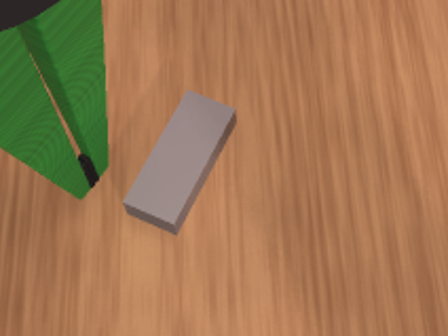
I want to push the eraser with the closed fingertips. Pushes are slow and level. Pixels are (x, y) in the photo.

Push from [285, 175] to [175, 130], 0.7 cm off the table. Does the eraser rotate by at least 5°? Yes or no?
Yes
